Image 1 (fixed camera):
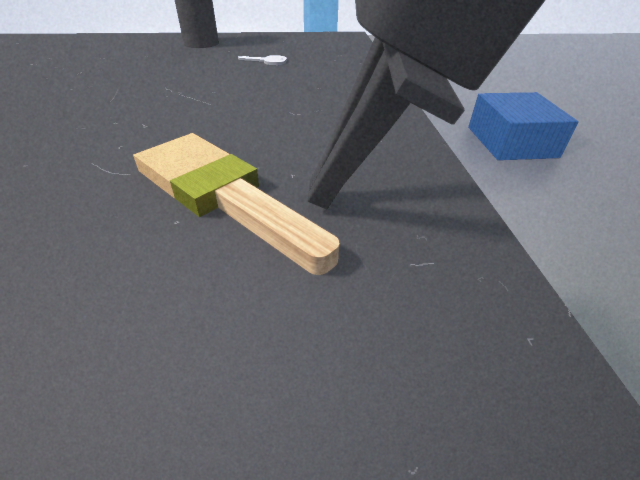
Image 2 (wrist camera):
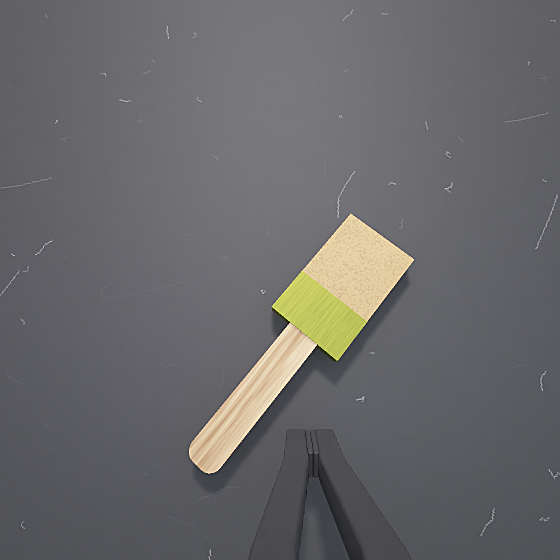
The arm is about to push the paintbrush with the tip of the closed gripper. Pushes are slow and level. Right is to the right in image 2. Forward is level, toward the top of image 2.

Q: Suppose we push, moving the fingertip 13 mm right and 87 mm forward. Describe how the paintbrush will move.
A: It slides, and turns counterclockwise by about 20° (seen from above).
